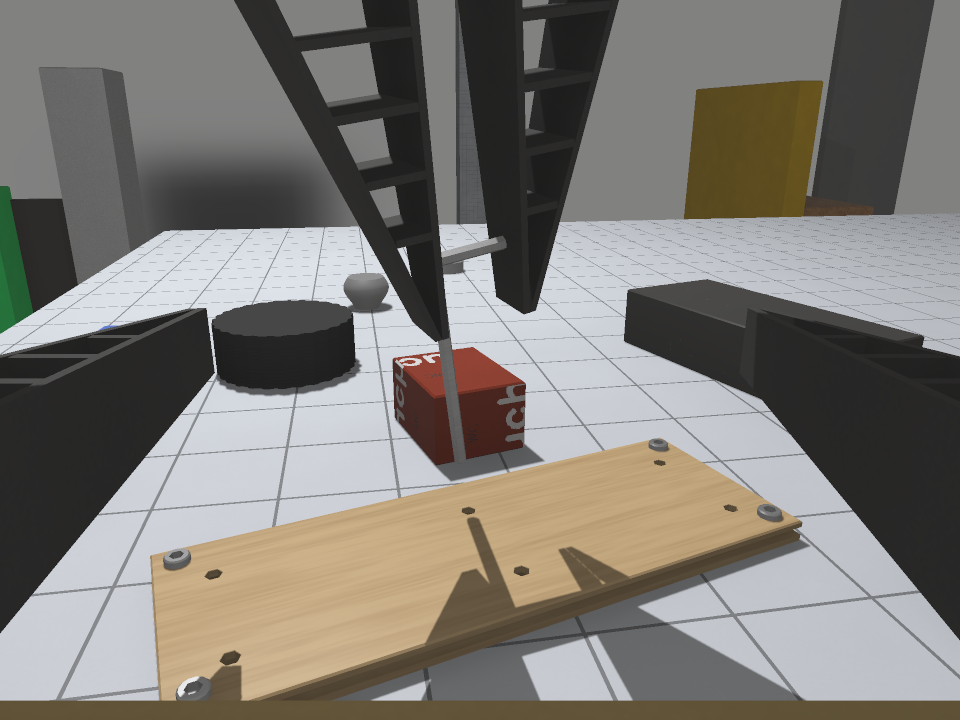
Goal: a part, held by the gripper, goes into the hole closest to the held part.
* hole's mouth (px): [468, 510]
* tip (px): [460, 460]
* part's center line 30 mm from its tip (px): [446, 354]
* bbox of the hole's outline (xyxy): [461, 506, 475, 514]
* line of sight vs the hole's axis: 58.9 degrees
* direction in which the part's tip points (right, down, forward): [0.10, 0.88, 0.47]
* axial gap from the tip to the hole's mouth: 13 mm
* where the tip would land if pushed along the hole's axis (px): [460, 506]
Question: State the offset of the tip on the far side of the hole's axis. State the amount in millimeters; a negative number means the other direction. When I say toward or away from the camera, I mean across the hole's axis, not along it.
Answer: +2
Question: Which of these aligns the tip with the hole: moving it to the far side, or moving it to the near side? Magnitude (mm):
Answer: near side, 2 mm
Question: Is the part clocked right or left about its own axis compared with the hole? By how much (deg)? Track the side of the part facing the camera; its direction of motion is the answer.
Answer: Can't tell exactly from this view: probably between 28.0 degrees left and 7.0 degrees right. I'd look again from closer, or from another side.
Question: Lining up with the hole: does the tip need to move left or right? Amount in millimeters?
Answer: right, 2 mm
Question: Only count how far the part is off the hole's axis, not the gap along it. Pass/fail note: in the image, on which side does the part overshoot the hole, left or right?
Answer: Left
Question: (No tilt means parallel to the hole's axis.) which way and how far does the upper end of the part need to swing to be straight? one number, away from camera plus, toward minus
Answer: +9.1°
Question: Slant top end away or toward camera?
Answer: away
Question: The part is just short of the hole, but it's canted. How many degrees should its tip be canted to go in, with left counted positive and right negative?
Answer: +5.9°
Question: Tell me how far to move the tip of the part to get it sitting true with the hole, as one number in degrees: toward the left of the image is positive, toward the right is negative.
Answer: 5.9°
